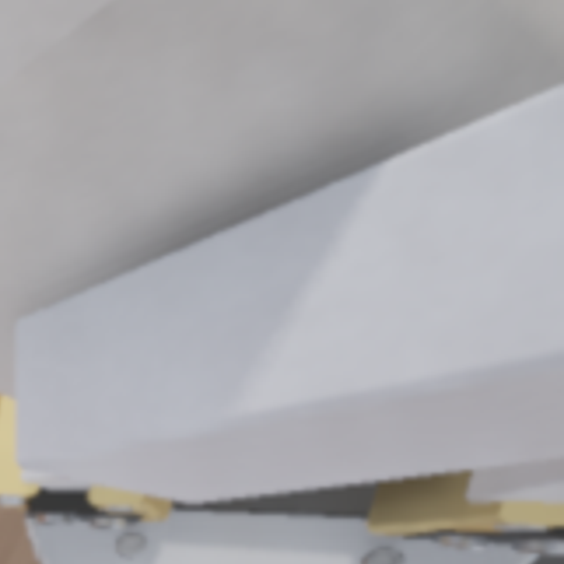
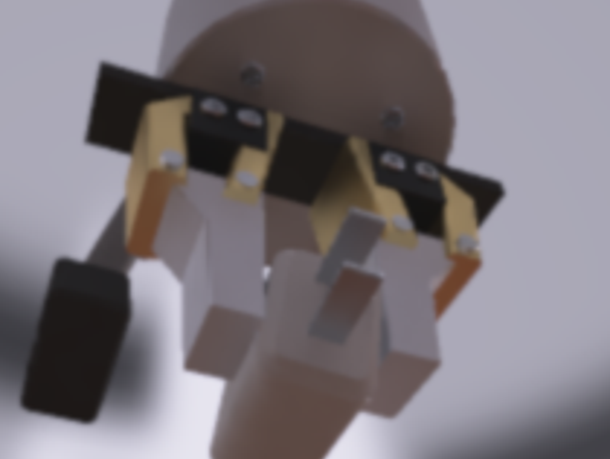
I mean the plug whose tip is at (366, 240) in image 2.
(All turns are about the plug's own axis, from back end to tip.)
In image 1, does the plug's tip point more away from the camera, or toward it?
Away

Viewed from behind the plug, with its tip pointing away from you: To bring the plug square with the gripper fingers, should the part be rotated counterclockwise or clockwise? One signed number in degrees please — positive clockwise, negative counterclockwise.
7
